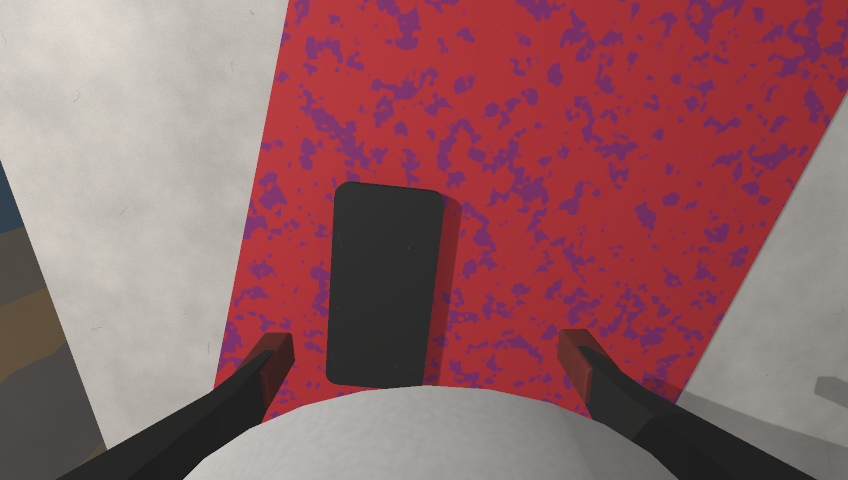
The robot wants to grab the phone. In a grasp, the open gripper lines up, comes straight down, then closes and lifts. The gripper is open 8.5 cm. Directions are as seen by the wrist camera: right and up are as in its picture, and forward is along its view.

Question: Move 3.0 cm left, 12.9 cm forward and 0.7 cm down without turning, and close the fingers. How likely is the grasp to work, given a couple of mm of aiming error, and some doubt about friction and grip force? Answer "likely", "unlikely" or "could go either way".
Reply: likely

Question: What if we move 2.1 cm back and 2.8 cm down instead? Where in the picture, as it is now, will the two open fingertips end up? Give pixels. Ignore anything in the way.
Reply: (268, 471) and (583, 467)

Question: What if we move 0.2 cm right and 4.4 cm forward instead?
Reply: (333, 319) and (528, 317)
